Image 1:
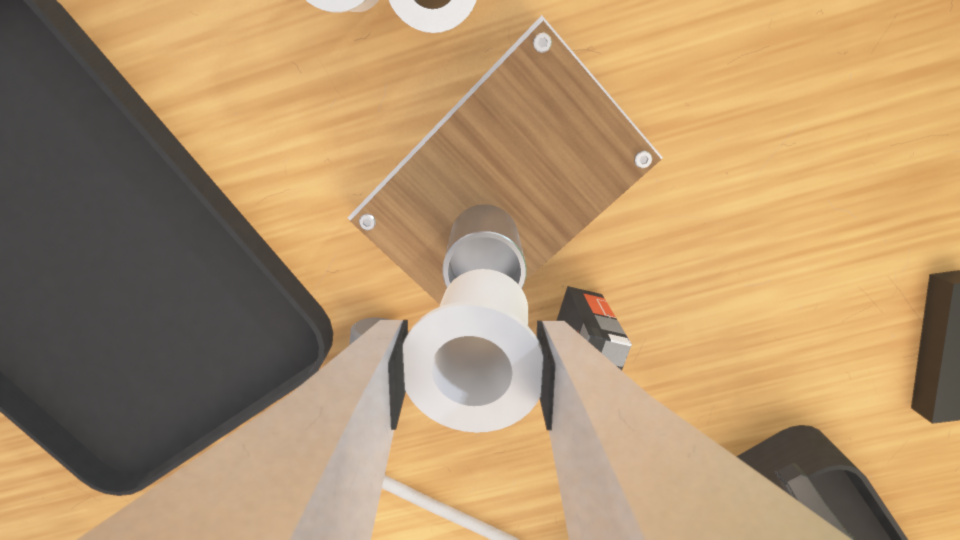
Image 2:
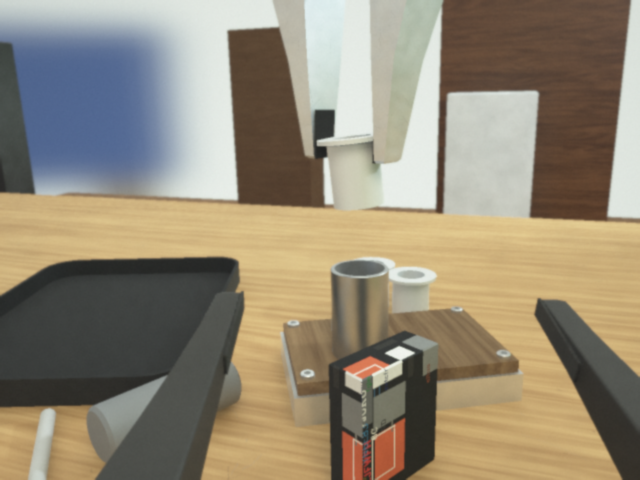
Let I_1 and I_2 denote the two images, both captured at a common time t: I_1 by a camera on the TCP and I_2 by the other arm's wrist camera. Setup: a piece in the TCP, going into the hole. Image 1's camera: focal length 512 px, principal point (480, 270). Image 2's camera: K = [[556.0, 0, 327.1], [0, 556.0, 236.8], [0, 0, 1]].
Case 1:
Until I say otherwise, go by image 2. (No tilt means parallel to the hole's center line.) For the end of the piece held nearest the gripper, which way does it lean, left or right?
left
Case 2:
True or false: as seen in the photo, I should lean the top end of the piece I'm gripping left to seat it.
False
